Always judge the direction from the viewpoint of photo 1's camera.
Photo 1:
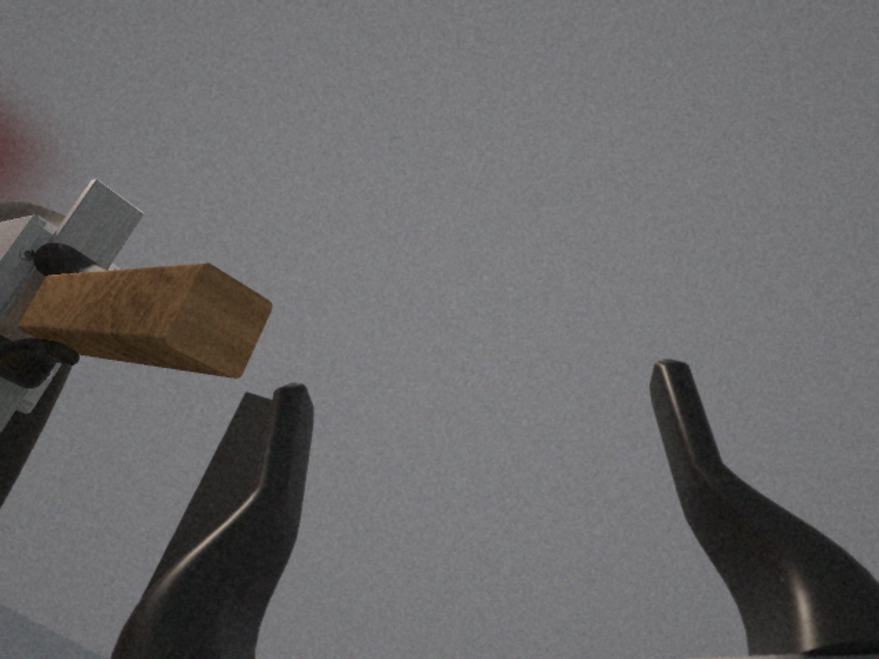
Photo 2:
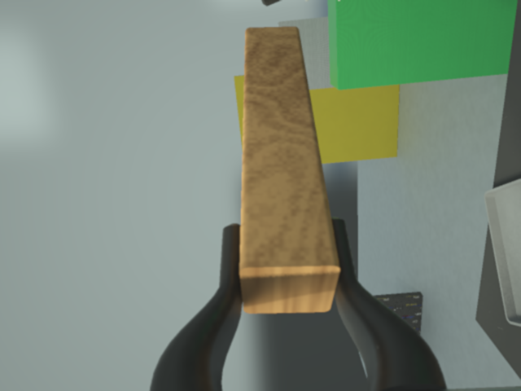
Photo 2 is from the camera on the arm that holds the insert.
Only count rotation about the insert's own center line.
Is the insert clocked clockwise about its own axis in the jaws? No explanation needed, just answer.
no
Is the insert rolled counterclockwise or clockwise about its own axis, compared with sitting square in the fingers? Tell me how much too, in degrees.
4 degrees counterclockwise
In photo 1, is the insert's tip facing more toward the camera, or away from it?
toward
